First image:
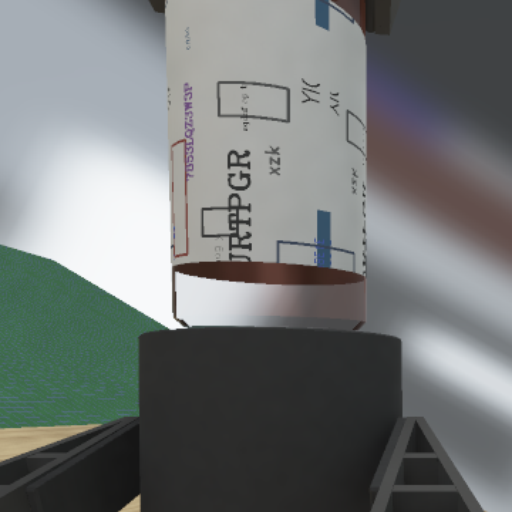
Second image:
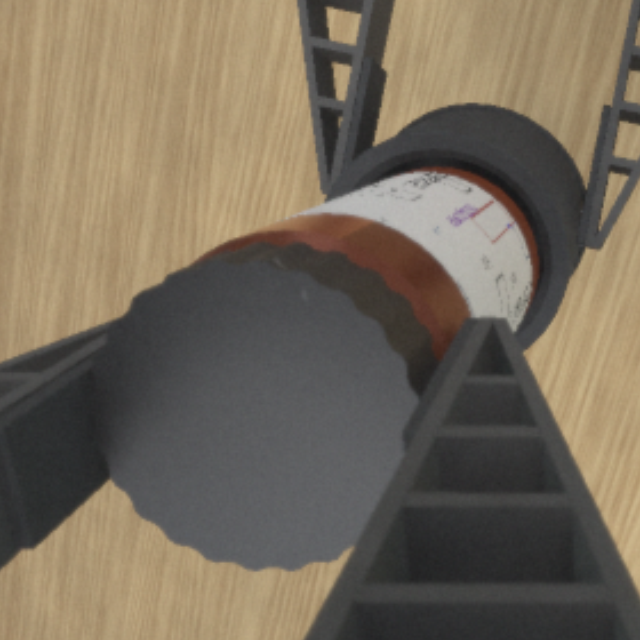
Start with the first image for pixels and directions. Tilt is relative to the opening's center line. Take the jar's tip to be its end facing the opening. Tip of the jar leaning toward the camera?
No

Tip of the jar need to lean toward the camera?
Yes

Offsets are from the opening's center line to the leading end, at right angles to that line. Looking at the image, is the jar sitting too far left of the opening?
Yes

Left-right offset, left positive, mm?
1 mm
